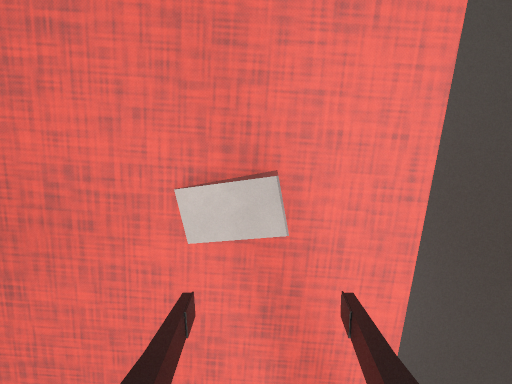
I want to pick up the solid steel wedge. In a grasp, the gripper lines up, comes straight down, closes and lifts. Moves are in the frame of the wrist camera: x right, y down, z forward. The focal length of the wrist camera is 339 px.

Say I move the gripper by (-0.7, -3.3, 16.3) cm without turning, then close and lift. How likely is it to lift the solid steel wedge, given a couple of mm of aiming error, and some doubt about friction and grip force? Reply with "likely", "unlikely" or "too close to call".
unlikely
